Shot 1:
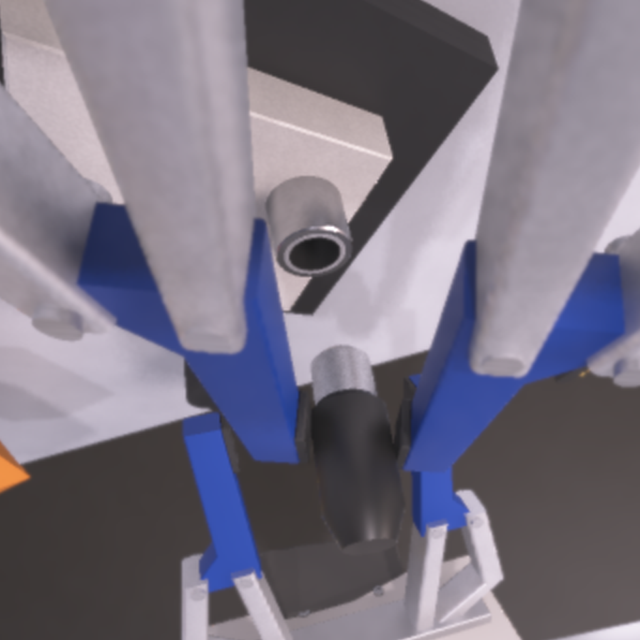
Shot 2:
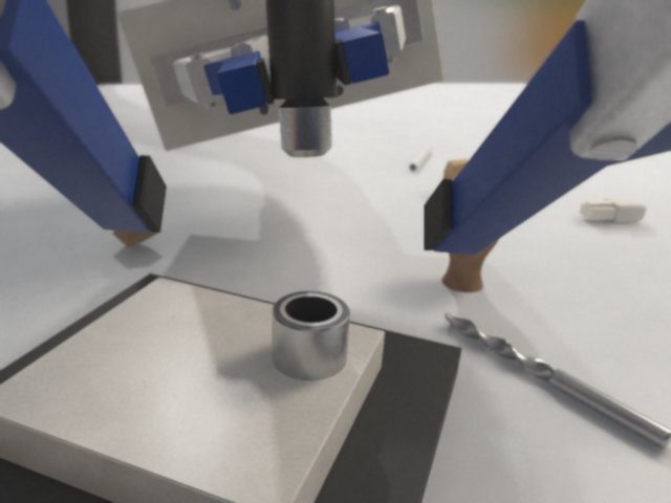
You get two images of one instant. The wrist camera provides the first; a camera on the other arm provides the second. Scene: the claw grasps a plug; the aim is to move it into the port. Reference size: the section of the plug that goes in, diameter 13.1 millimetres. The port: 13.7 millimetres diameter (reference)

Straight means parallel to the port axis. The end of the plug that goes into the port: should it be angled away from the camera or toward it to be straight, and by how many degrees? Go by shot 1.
Toward the camera, 9°
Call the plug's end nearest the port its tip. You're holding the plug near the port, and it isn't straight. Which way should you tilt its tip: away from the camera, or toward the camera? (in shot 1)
toward
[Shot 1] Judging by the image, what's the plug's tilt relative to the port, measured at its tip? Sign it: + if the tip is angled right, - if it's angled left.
3°
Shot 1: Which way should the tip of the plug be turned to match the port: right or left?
Left
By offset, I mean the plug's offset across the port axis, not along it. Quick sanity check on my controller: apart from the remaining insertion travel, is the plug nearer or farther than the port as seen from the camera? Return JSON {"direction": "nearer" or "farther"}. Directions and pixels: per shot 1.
{"direction": "nearer"}
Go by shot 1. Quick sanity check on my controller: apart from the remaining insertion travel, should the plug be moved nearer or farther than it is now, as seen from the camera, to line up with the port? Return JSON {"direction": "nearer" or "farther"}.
{"direction": "farther"}
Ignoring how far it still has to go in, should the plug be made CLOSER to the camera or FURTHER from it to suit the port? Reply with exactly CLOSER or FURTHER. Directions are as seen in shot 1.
FURTHER
